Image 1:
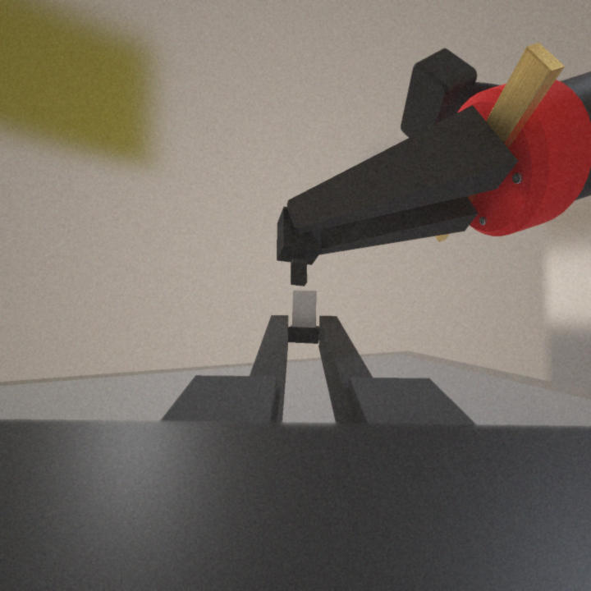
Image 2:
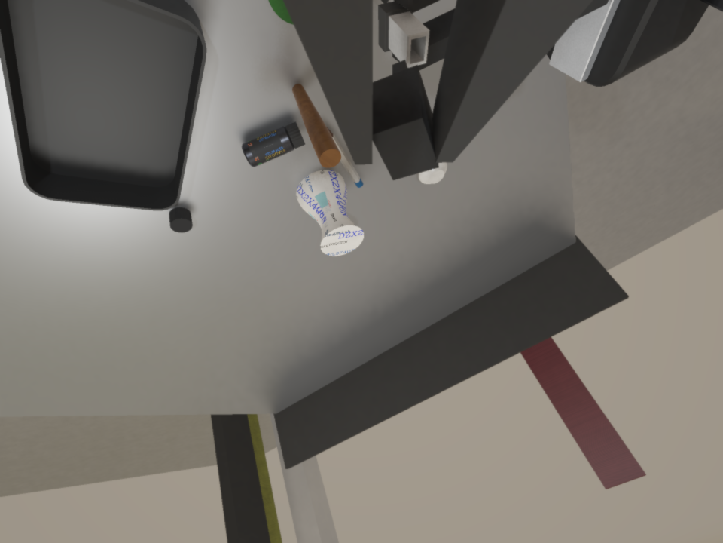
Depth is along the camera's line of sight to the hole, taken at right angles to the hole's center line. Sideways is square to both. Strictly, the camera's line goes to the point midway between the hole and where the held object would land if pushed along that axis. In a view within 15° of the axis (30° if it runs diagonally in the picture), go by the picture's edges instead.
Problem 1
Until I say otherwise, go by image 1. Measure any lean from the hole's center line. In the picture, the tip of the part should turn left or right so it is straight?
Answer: left

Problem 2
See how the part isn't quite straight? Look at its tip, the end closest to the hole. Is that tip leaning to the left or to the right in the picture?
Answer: Right

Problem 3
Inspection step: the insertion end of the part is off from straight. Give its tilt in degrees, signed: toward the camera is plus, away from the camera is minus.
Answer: 22°

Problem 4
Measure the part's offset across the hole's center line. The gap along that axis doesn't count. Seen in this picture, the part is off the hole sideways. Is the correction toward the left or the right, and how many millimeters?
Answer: Toward the right, 3 mm

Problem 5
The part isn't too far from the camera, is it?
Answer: Yes, it is.
